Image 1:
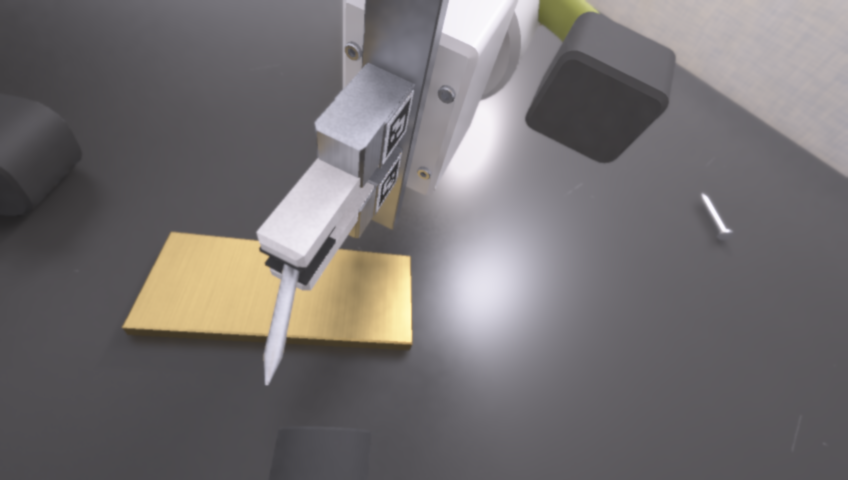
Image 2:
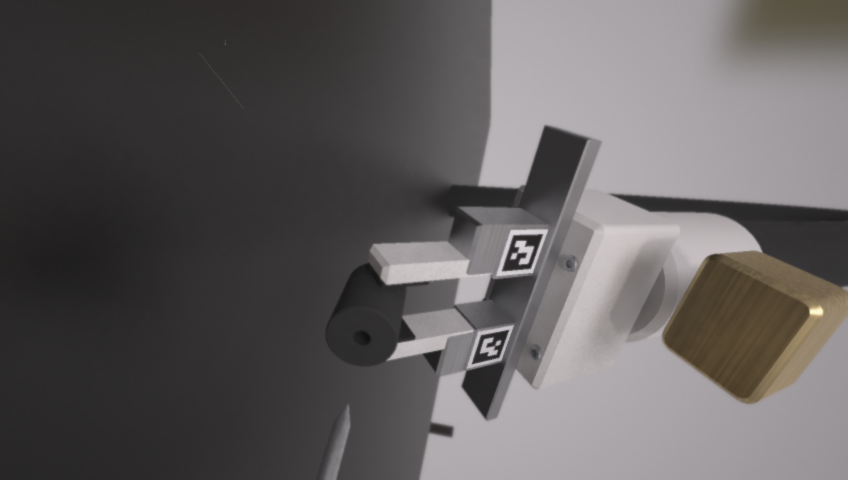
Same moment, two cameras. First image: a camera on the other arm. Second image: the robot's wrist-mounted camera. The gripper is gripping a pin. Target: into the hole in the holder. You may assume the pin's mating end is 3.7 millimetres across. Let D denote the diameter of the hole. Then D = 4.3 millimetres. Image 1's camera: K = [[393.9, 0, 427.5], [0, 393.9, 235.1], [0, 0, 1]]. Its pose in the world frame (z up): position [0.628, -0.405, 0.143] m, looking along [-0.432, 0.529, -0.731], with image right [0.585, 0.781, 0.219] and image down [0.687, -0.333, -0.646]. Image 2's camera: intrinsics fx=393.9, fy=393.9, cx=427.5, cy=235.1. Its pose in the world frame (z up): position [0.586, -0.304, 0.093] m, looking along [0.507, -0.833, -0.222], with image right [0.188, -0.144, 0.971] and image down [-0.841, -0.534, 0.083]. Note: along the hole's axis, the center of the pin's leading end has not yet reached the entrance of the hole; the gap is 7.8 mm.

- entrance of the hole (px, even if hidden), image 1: (326, 429)
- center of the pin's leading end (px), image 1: (266, 385)
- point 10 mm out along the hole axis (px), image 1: (333, 375)
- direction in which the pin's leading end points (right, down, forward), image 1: [-0.02, 0.87, -0.50]
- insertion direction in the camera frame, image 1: [-0.02, 0.87, -0.50]
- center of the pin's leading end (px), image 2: (347, 404)
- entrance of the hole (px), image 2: (361, 338)
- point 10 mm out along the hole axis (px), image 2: (352, 367)
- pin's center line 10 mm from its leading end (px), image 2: (336, 442)
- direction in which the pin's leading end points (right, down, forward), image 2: [0.04, -0.38, 0.92]
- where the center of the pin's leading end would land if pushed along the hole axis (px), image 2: (354, 380)
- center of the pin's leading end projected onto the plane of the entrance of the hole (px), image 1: (257, 428)
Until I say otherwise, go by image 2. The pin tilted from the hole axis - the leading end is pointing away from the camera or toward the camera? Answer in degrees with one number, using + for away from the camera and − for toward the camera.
0.0
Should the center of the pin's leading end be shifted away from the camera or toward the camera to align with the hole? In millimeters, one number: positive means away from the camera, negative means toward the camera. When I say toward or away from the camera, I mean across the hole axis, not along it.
-13
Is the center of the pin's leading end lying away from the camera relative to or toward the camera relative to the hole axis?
away
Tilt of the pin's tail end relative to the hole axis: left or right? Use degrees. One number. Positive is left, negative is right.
0.0
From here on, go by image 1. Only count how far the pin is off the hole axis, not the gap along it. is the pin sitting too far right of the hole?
no
